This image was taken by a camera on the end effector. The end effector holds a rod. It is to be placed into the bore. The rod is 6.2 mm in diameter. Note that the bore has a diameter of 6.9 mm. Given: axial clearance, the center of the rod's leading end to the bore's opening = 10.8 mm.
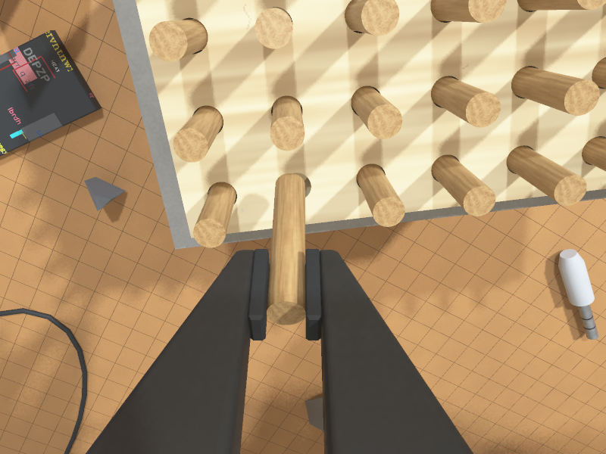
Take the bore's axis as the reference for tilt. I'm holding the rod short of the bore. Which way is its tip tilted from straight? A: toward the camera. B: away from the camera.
A

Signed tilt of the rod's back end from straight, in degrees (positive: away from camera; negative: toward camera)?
+19°

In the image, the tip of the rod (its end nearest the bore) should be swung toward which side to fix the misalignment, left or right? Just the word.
left

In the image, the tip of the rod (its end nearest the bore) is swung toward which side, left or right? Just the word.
right

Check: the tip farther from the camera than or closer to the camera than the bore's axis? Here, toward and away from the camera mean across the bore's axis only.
closer

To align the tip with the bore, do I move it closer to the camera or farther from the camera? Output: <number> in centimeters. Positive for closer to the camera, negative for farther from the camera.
-0.42
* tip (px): [290, 185]
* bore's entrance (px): [296, 186]
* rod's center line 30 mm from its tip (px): [286, 299]
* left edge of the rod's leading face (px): [275, 185]
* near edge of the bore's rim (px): [295, 172]
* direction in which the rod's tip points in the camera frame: [0.00, -0.68, 0.73]
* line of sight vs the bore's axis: 19°
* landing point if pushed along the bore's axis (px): [289, 169]
